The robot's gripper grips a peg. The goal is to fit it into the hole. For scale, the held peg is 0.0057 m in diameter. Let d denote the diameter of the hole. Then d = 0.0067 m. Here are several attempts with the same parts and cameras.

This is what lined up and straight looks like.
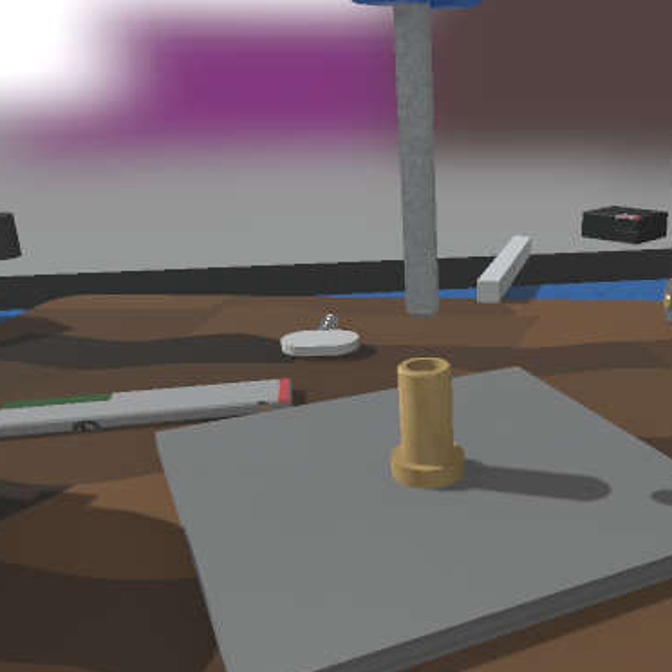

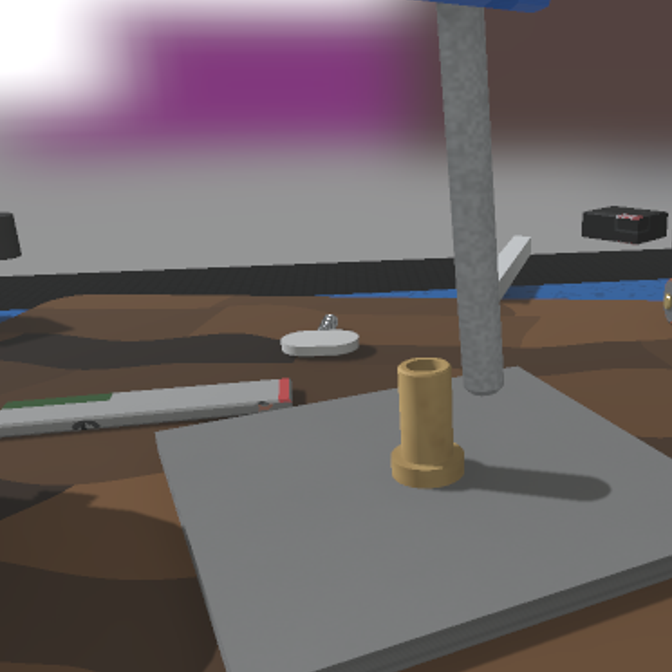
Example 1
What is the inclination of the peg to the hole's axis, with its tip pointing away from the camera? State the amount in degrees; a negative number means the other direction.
-2
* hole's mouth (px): (424, 365)

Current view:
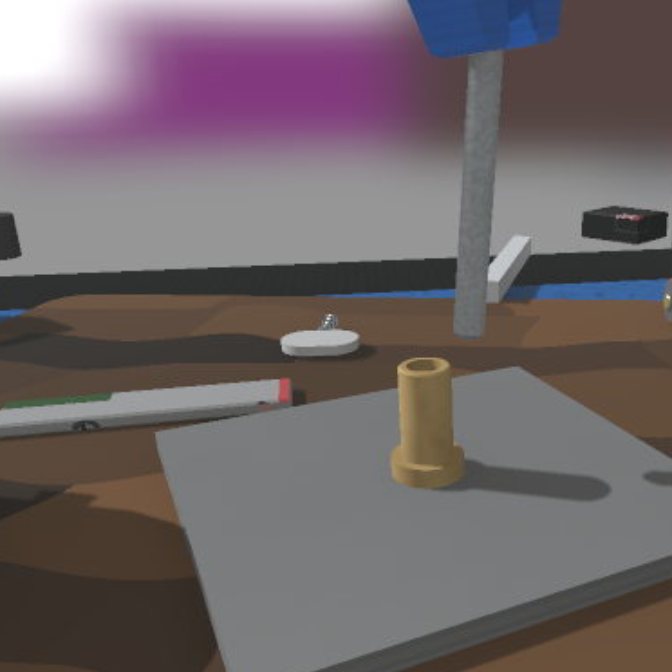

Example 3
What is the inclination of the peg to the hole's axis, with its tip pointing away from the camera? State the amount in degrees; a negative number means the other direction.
-6
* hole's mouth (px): (424, 365)

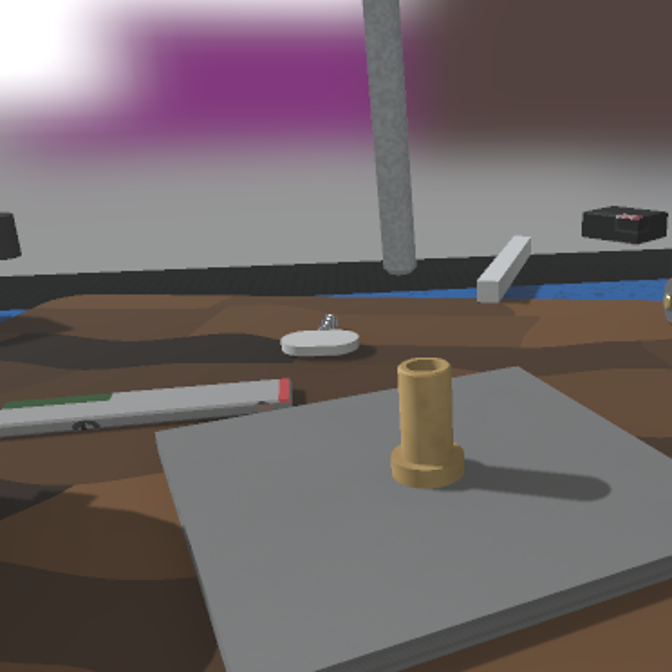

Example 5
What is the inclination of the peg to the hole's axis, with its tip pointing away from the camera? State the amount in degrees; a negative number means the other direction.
2
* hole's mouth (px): (424, 365)

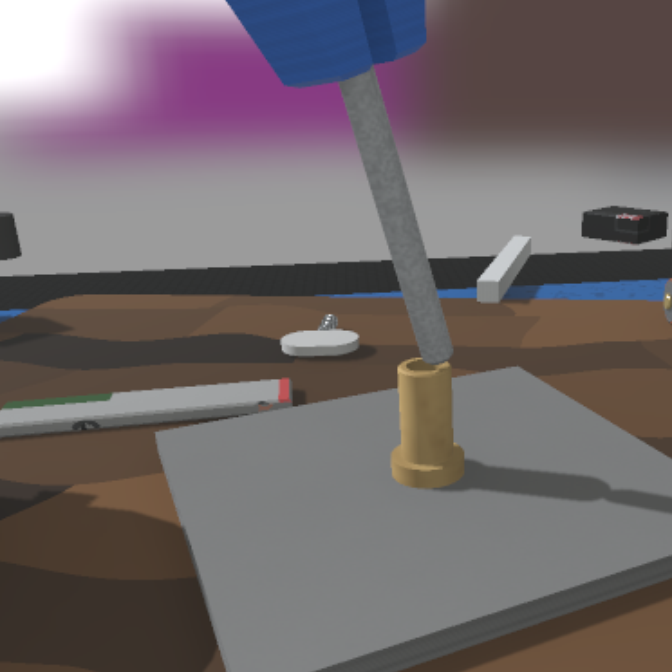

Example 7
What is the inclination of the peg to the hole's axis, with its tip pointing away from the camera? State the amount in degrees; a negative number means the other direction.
7
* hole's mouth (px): (424, 365)
